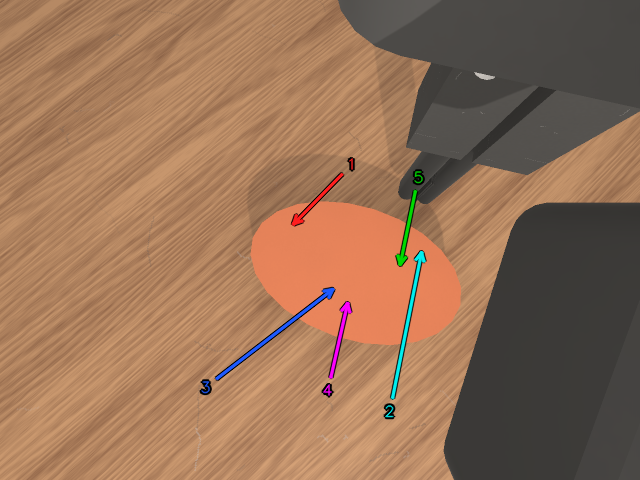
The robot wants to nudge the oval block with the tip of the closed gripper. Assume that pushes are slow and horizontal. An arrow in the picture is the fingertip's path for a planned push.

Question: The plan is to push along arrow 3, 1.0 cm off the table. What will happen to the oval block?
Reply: It slides along with almost no turn.
